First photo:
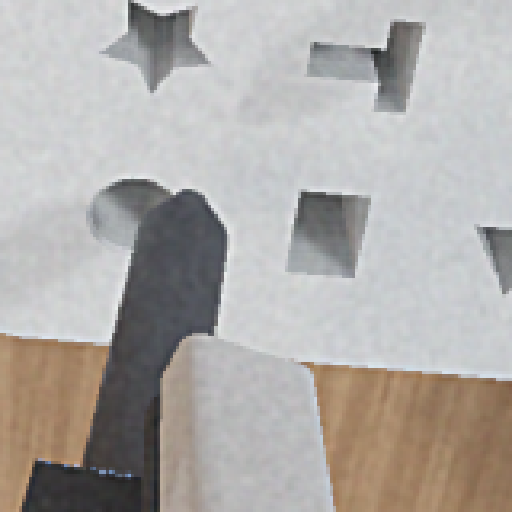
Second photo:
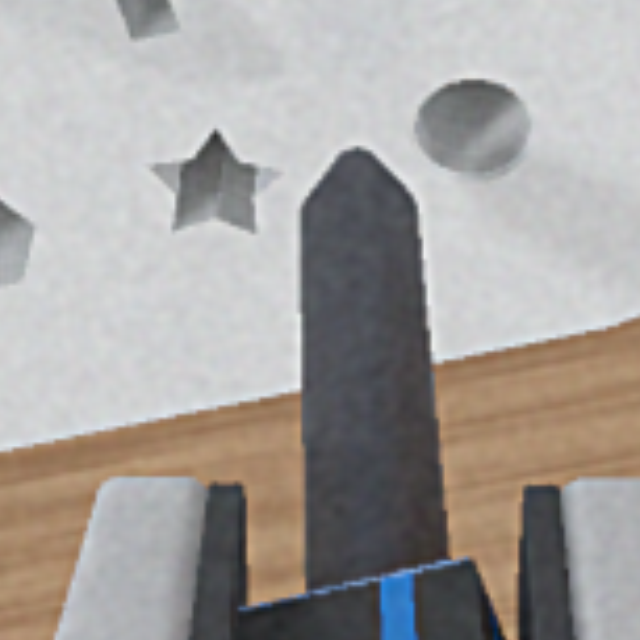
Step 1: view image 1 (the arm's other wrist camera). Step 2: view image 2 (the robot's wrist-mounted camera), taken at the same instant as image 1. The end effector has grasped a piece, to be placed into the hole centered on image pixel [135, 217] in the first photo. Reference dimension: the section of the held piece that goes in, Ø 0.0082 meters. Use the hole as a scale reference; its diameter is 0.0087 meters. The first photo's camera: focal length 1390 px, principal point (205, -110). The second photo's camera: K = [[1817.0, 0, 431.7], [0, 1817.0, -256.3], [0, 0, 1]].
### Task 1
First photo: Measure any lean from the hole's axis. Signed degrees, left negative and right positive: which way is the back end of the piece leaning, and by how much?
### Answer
-7.1°
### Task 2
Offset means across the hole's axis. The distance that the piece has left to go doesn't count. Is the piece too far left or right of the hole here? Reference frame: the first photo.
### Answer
right
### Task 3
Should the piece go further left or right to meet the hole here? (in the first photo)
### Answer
left
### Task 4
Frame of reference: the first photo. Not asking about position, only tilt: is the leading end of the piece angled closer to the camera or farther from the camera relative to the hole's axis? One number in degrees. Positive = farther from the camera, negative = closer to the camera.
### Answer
-1.2
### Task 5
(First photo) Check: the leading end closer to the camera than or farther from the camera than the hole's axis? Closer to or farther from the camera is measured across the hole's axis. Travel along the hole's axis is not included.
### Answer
Closer
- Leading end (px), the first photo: (189, 202)
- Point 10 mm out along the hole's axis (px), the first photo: (131, 286)
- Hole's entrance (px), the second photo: (472, 131)
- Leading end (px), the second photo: (356, 163)
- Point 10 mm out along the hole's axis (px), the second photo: (477, 220)
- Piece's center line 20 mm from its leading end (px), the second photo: (368, 399)
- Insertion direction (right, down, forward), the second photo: [-0.01, -0.43, 0.90]
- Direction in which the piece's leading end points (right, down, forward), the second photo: [-0.07, -0.52, 0.85]
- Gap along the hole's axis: 6.8 mm
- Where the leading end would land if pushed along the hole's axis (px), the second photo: (358, 105)
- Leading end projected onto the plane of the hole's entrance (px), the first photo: (189, 158)
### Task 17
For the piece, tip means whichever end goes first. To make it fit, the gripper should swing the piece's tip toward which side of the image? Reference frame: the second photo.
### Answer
Right
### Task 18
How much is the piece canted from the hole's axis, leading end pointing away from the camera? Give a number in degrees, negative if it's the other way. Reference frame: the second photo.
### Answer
-6.3
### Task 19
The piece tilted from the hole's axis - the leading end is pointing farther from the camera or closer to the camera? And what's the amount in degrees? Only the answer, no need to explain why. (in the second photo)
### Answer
6.3° closer
